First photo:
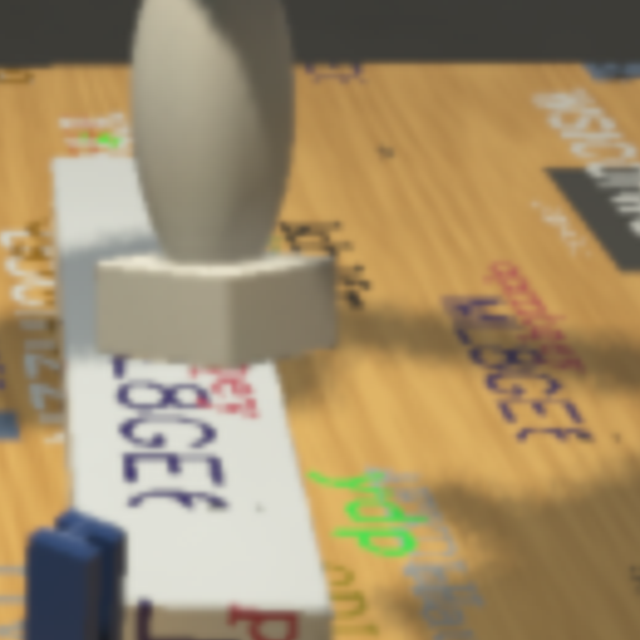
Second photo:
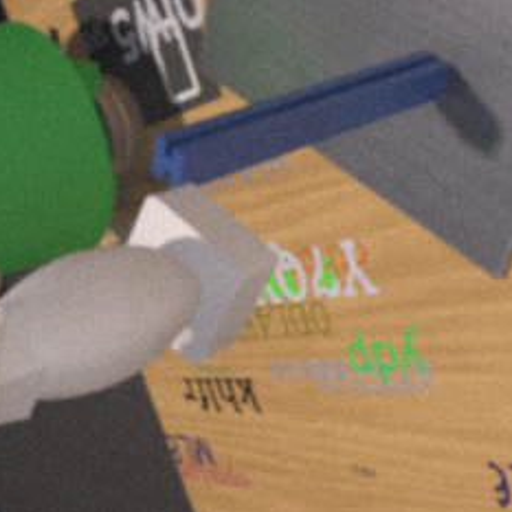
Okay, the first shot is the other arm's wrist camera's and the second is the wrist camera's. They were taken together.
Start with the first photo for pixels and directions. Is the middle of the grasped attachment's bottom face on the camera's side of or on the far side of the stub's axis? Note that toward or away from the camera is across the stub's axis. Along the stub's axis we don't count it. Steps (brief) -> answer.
The first photo: leading end at (216, 351), stub at (78, 525)
The second photo: leading end at (212, 265), stub at (163, 165)
Let g be the gap along the axis, d the offset away from the first photo's camera, and s the offset to the right in the first photo
s ≈ 10.9 mm
In the first photo it looks 16.0 mm out along the axis: 0.88 g + 0.48 d - 0.01 s = 16.0
In the second photo it looks -1.7 mm out along the axis: 0.83 g - 0.55 d + 0.08 s = -1.7
Solving: g = 8.6 mm, d = 17.7 mm
=> Far side
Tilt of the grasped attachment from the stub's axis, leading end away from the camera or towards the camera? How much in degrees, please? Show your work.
If it were straight, the grasped attachment would be seen about 65° from end-on
It's seen about 81° from end-on
Its rear end leans 81 - 65 = 16° away from the camera, so its leading end points towards the camera
=> 16° towards
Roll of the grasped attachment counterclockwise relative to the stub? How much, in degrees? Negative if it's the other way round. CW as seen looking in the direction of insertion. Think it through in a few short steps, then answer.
Across its leading end, its midline runs from (149, 342) to (285, 360)
Matched to the stub, that would run from (141, 344) to (294, 358)
So it's rolled about 9° clockwise
=> -9
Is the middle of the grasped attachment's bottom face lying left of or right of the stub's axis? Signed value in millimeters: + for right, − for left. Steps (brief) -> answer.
Leading end at (216, 351), stub at (78, 525)
Gap along the axis ≈ 8.8 mm
Pushed straight on, it lands at (210, 439)
Its miss has a component of 127.4 px right
Scale that way ≈ 11.66 px/mm
Offset = 127.4 / 11.66 = 10.9 mm
=> +10.9
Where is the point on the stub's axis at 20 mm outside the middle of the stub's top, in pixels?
(87, 308)
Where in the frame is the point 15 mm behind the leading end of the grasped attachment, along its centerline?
(213, 182)
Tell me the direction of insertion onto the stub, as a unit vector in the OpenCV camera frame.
[0.02, 0.92, 0.39]
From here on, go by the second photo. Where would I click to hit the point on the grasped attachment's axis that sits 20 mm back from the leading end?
(108, 313)
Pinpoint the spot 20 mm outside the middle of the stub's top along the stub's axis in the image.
(42, 206)
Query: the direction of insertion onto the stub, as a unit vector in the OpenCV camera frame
[0.72, -0.42, 0.55]
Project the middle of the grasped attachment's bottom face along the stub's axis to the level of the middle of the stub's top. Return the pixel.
(262, 244)
